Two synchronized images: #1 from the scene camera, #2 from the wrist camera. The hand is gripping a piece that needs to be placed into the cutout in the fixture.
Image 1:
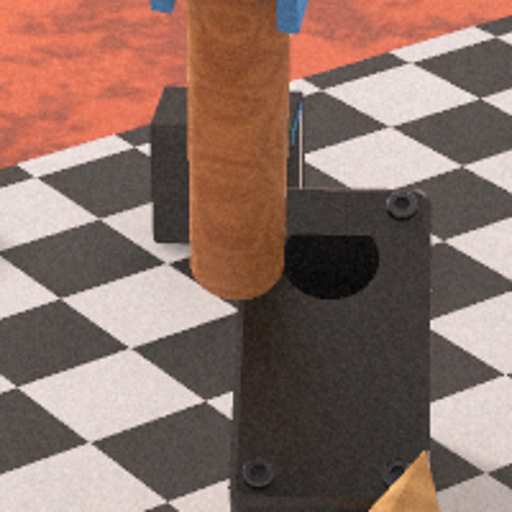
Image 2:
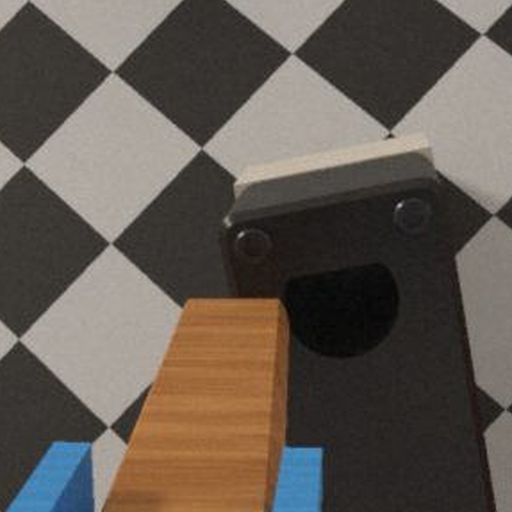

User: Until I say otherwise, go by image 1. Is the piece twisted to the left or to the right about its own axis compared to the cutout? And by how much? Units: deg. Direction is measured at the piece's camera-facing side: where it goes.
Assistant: left, 11°
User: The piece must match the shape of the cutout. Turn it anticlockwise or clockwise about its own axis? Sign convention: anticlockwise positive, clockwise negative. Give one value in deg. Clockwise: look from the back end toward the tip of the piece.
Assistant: 11
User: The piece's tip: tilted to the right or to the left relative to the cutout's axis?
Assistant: left
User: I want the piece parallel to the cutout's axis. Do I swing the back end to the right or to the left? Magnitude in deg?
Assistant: left, 3°
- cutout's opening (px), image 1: [330, 258]
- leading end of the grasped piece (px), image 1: [237, 260]
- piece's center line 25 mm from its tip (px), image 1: [237, 184]
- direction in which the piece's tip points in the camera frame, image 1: [0.01, 0.53, 0.84]
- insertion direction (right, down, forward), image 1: [0.06, 0.54, 0.84]
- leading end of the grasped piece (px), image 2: [233, 329]
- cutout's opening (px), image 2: [340, 303]
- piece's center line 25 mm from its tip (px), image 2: [225, 371]
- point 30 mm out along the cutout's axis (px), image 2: [337, 352]
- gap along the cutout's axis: 0.6 mm
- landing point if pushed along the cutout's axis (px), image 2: [234, 328]
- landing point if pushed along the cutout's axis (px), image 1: [237, 262]
